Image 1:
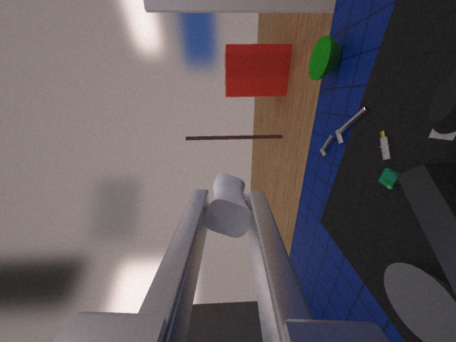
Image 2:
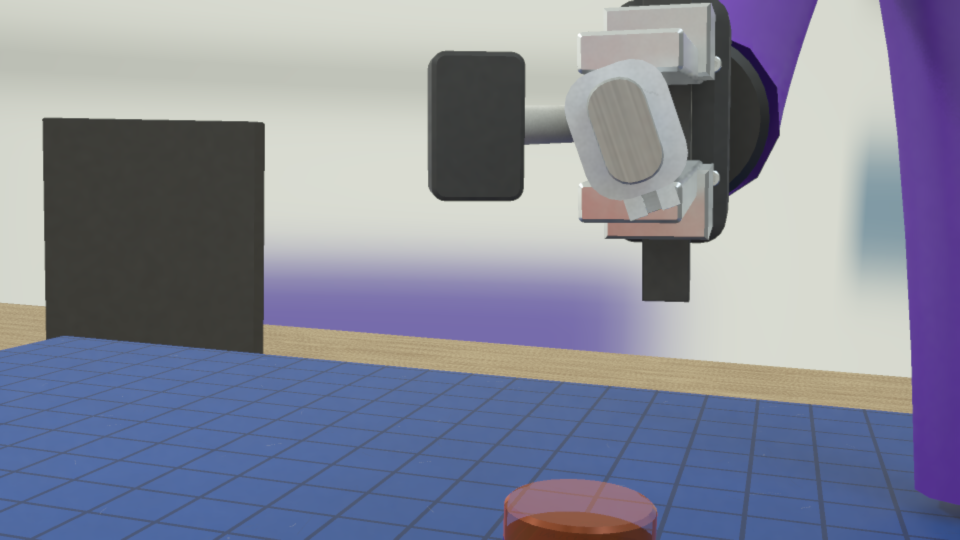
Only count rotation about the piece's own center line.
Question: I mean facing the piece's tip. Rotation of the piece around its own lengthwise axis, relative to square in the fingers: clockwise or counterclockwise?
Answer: Counterclockwise
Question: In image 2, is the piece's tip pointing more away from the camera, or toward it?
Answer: Toward
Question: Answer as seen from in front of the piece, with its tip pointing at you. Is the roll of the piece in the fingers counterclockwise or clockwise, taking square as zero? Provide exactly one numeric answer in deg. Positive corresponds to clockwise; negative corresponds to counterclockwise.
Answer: -19
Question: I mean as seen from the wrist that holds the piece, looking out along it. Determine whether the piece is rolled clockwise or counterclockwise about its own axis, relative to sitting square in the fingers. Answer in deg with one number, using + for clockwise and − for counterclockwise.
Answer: 19
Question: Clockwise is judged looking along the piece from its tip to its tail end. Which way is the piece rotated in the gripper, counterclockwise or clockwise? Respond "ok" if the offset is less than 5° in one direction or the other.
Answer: Counterclockwise
